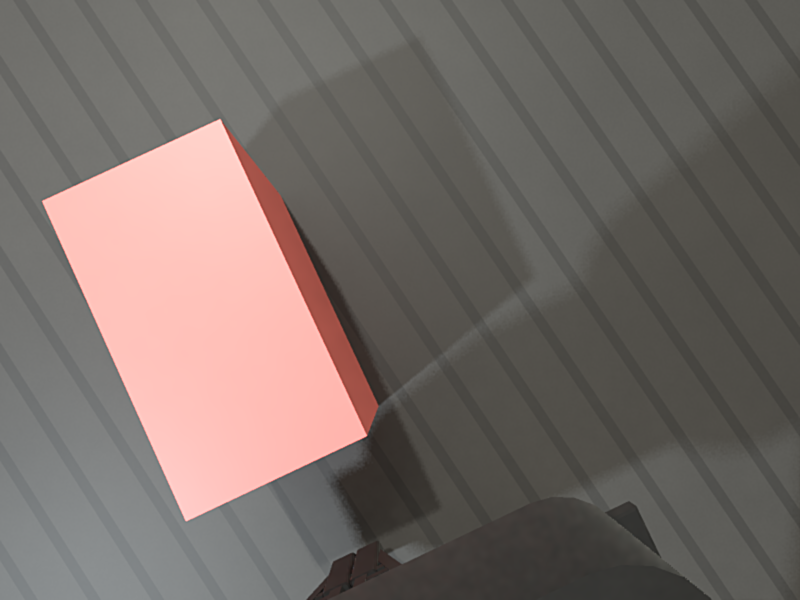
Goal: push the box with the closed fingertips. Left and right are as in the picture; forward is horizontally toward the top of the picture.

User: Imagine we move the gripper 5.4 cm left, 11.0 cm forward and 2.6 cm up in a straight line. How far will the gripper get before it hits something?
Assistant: About 3.4 cm
